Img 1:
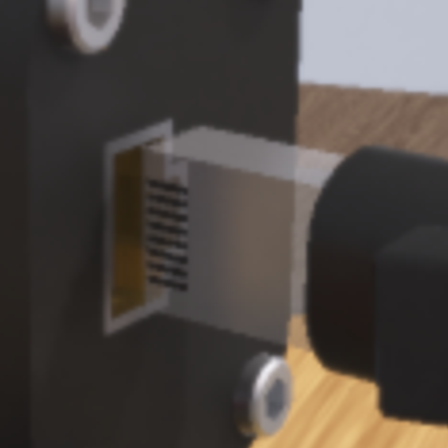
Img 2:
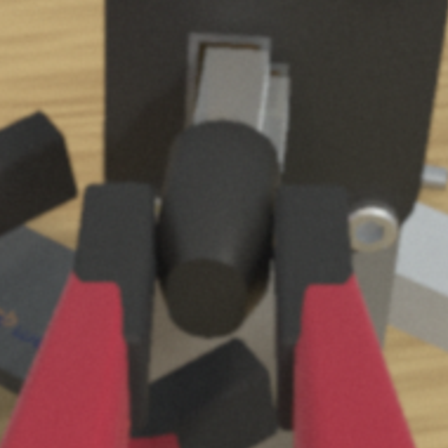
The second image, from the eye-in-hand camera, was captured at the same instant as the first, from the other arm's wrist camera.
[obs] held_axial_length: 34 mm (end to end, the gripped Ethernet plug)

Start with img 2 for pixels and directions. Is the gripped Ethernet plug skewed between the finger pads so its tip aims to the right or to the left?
right
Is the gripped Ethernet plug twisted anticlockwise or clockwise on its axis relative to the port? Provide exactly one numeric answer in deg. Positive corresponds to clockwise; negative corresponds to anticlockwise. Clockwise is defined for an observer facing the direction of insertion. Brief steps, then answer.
Across its tip, its midline runs from (197, 90) to (278, 94)
Matched to the port, that would run from (197, 88) to (278, 96)
So it's rolled about 3° anticlockwise
Final answer: -3
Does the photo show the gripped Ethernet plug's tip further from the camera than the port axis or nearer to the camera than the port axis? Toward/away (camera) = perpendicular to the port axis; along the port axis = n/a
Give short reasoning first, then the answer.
Img 2: tip at (237, 92), port at (226, 88)
Img 1: tip at (169, 216), port at (137, 227)
Let g be the gap along the axis, d the offset away from img 2's camera, and s the offset to the right in img 2
s ≈ 1.2 mm
In img 2 it looks 0.5 mm out along the axis: 0.57 g + 0.82 d = 0.5
In img 1 it looks 2.1 mm out along the axis: 0.86 g + 0.18 d + 0.48 s = 2.1
Solving: g = 1.9 mm, d = -0.7 mm
Final answer: nearer
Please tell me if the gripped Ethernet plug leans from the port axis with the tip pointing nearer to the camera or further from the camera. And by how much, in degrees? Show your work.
If it were straight, the gripped Ethernet plug would be seen about 35° from end-on
It's seen about 36° from end-on
Its rear end leans 36 - 35 = 1° further from the camera, so its tip points nearer to the camera
Final answer: nearer, 1°
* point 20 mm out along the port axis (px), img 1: (390, 273)
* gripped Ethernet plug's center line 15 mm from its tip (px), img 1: (348, 258)
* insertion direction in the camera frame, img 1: [-0.85, -0.24, 0.48]
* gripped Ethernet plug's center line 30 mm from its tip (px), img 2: (210, 273)
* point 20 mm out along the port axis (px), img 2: (224, 200)
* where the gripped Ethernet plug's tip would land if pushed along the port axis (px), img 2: (238, 82)
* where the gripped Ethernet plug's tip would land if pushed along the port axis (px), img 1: (146, 212)
